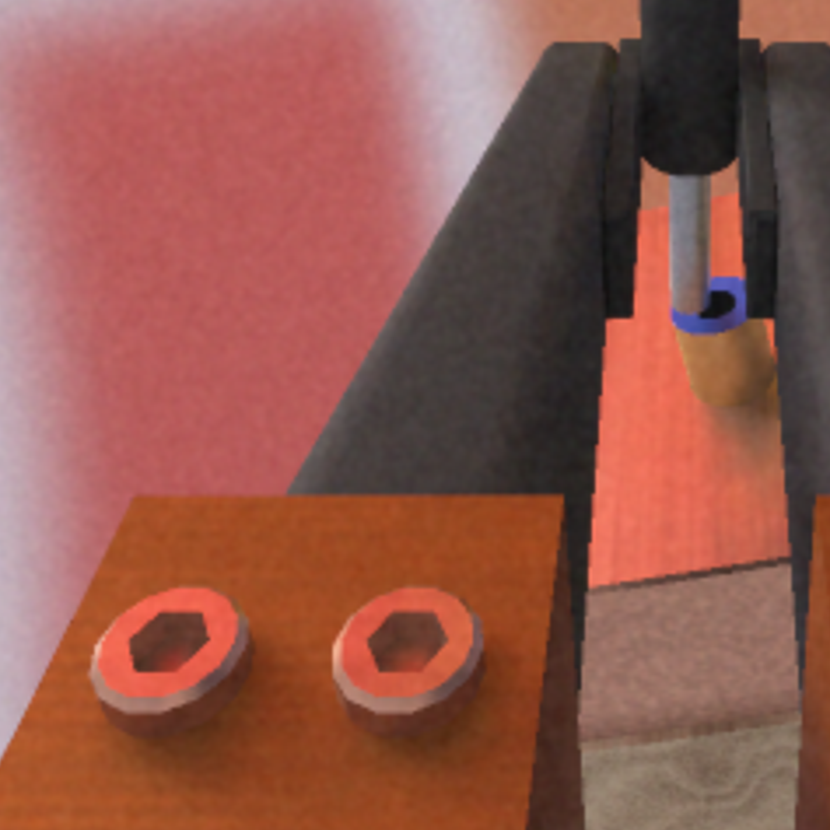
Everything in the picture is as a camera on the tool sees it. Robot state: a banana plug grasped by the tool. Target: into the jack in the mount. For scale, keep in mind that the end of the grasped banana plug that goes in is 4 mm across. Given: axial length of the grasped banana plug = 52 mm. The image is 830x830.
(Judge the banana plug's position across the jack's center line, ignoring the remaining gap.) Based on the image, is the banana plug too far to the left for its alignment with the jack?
Yes
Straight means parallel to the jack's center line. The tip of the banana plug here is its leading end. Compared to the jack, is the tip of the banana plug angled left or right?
Left.
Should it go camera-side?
No.
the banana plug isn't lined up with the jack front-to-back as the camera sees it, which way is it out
forward, toward the camera
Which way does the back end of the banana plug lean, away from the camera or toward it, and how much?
Toward the camera, 2 degrees.
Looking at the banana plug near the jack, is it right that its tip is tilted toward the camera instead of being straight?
No
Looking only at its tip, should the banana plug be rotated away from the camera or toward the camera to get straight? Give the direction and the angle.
Toward the camera, 2°
